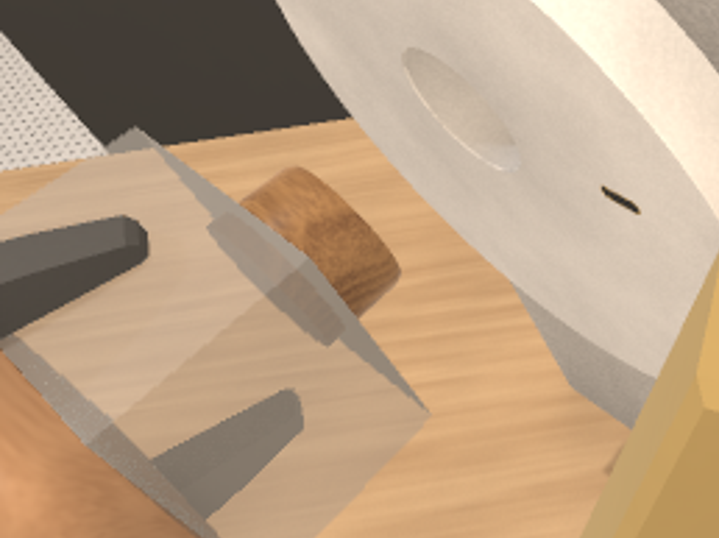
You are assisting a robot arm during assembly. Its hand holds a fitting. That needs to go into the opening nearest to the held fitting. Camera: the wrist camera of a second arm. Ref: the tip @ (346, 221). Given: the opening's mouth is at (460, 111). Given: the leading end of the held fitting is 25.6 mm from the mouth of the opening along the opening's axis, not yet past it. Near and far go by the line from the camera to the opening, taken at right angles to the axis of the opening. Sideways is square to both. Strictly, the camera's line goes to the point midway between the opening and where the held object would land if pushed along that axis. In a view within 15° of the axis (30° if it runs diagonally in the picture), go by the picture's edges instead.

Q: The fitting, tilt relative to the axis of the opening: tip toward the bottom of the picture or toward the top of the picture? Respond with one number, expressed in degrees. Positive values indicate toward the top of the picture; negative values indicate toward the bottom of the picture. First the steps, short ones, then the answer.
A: Tip at (346, 221)
30 mm back along its center line: (162, 375)
If it were straight, that would be at (162, 375)
The difference has a component of 0.0 px toward the top of the picture
At about 6.92 px/mm, that's 0.0 / 6.92 = 0.0 mm
Its rear end leans asin(0.0 / 30) = 0° that way
So: 0
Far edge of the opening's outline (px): (443, 126)
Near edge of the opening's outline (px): (479, 95)
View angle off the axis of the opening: 74°
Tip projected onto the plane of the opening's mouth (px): (471, 117)
